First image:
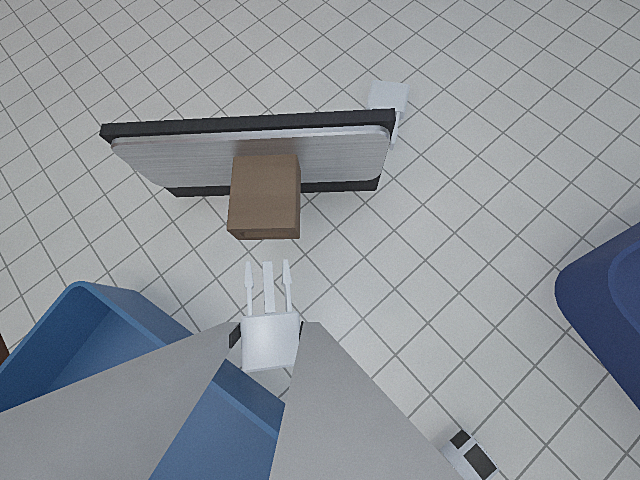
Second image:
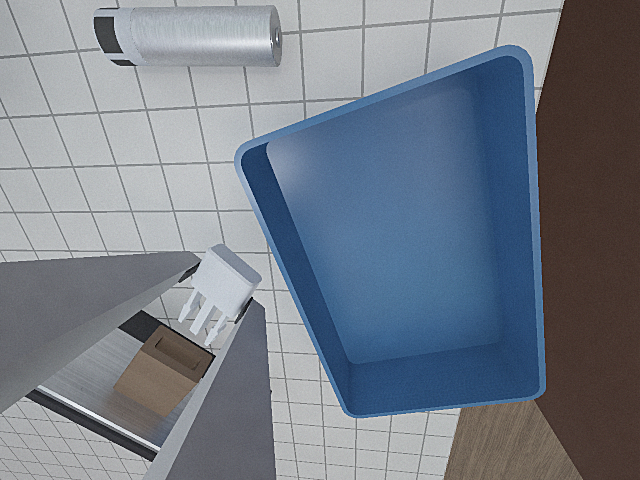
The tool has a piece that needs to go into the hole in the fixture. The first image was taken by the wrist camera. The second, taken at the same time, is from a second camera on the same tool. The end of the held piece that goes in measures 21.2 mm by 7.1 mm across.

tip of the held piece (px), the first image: (266, 262)
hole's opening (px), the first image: (264, 234)
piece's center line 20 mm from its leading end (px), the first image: (269, 305)
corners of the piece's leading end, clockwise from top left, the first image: (245, 261), (288, 259), (286, 263), (246, 265)
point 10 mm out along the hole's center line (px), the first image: (263, 255)
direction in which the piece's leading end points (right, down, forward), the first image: [-0.11, -0.95, 0.30]
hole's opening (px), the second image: (178, 353)
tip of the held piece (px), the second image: (197, 329)
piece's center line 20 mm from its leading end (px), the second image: (213, 302)
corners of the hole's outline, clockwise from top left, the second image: (163, 335), (201, 358), (194, 371), (153, 347)
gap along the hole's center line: 11.3 mm
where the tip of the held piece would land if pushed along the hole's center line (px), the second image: (187, 341)
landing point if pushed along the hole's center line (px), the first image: (268, 239)
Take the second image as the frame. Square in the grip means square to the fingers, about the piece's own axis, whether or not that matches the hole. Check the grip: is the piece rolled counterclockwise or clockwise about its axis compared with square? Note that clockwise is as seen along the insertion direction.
clockwise
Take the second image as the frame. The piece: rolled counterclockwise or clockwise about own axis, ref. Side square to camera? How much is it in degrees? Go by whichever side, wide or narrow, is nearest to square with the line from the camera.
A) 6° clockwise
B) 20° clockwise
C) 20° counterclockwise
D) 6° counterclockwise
B
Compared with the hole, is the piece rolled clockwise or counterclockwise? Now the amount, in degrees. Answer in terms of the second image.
16° clockwise
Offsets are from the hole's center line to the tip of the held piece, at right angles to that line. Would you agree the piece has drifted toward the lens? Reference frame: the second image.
No
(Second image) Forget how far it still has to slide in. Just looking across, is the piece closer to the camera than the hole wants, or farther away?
farther away
